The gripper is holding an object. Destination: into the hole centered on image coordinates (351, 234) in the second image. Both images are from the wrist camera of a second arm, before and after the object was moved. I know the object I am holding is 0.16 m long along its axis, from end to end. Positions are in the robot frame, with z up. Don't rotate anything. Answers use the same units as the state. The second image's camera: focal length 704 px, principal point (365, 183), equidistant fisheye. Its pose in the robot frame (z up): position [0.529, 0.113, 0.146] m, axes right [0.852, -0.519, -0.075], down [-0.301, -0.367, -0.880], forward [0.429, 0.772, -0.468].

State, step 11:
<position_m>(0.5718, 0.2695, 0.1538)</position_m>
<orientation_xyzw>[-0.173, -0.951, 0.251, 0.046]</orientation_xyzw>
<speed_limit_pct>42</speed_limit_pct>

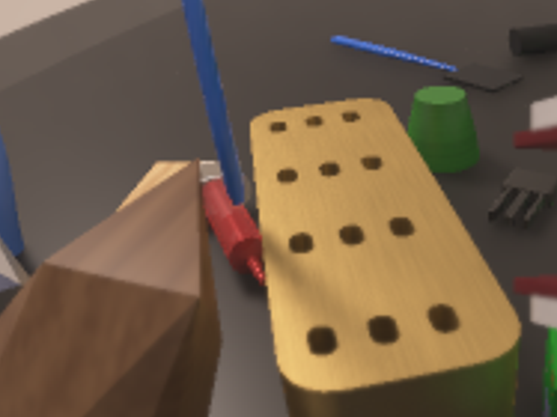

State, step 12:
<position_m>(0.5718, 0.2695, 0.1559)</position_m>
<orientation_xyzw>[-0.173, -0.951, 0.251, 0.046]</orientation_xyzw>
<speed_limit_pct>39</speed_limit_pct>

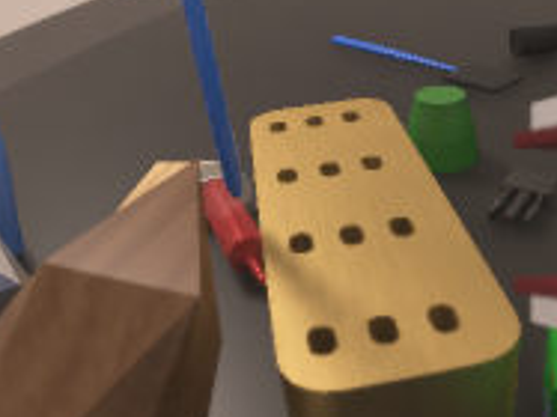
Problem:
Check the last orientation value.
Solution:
[-0.173, -0.951, 0.251, 0.046]
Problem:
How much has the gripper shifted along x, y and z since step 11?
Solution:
(0.0000, 0.0000, 0.0021)
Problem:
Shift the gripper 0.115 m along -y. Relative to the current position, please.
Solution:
(0.0000, -0.1150, 0.0000)
